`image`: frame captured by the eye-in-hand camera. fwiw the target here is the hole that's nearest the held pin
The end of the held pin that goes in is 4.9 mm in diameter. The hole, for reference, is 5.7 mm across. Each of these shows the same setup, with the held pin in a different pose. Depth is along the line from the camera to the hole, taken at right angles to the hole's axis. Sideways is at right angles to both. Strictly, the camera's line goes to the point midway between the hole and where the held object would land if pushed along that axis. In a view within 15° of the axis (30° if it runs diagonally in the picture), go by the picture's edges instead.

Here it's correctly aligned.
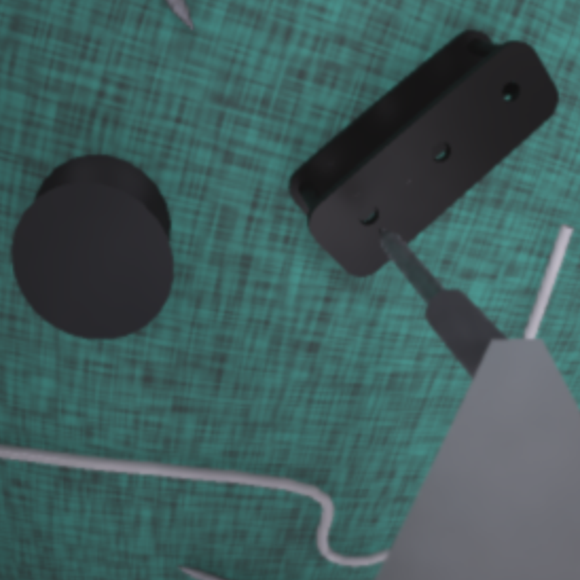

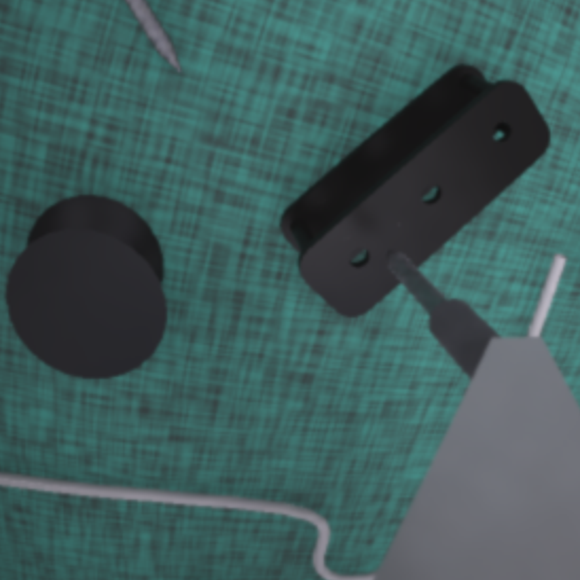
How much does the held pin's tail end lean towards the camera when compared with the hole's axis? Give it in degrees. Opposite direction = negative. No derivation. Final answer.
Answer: 5.1
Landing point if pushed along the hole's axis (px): (378, 240)

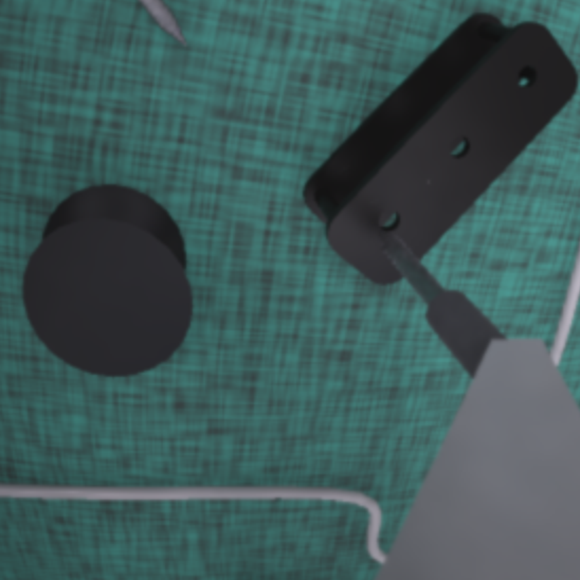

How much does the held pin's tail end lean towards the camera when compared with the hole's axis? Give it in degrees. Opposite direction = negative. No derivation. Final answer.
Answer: 0.6
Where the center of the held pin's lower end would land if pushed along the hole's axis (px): (381, 231)

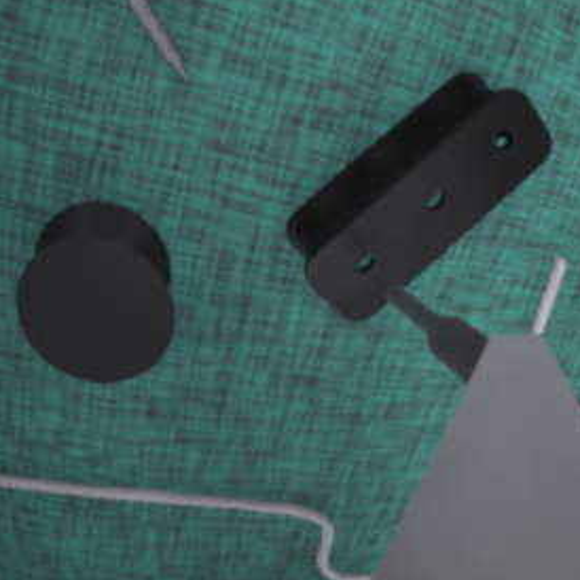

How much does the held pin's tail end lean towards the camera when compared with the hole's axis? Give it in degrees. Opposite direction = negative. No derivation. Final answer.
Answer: 11.2
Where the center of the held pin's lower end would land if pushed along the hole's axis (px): (373, 268)

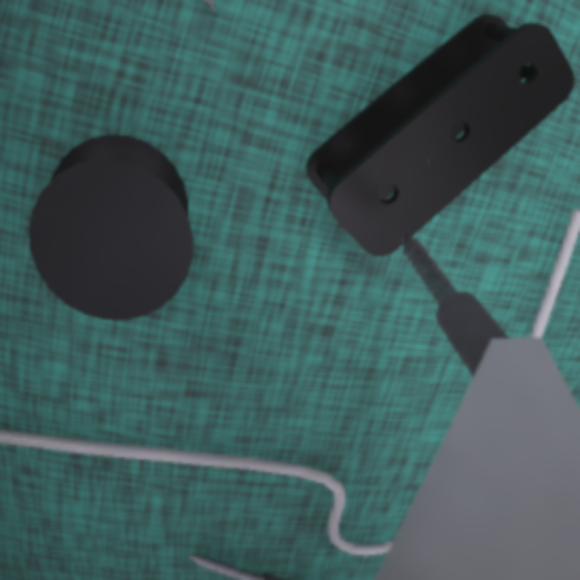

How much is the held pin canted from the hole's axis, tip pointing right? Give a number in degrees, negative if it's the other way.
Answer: 5.6

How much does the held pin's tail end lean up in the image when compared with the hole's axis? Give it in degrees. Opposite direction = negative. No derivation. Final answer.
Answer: 2.8
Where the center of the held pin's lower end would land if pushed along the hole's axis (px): (390, 221)

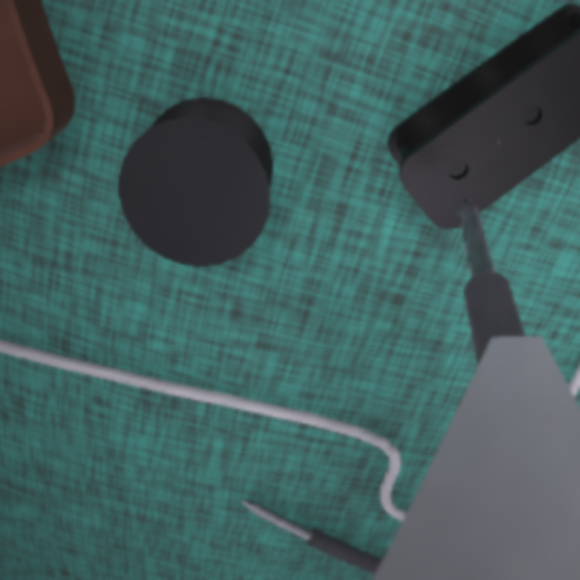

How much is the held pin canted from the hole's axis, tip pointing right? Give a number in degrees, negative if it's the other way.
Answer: 7.7

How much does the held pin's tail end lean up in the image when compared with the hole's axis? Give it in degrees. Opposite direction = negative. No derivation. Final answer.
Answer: -3.2
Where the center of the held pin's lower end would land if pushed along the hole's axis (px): (452, 178)

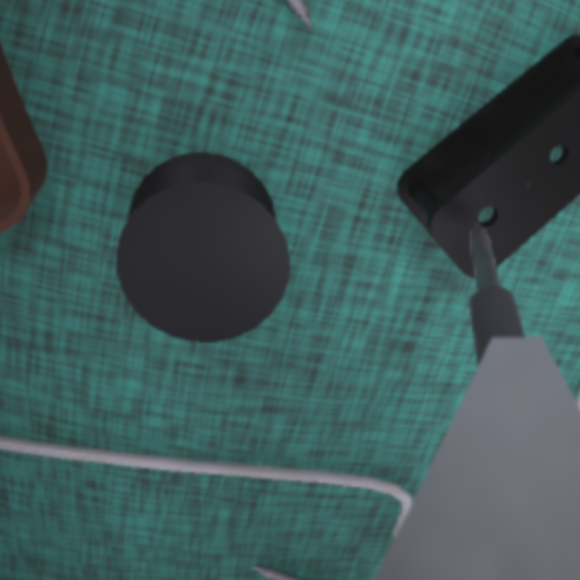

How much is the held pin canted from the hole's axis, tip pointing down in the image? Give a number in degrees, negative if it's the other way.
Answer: -13.4

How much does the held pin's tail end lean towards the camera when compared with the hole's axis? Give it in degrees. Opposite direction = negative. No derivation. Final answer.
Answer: 14.2
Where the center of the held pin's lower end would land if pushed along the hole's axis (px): (472, 221)

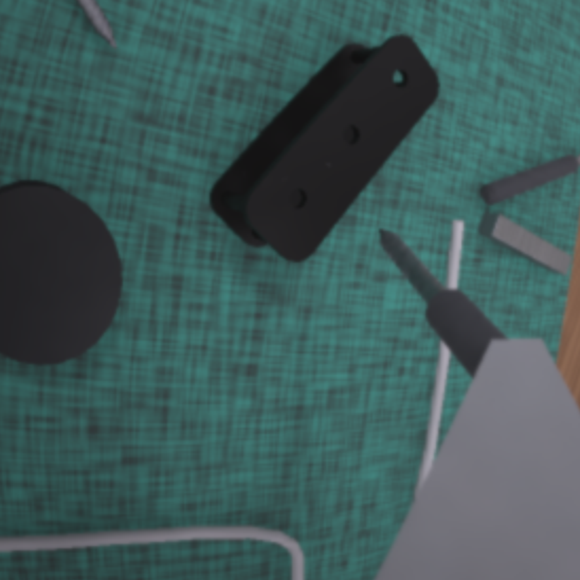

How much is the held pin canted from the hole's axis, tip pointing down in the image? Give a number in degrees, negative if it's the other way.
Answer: -18.0

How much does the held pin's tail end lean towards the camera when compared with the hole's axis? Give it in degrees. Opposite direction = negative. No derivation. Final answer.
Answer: 13.0
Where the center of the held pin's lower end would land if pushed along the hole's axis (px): (318, 215)
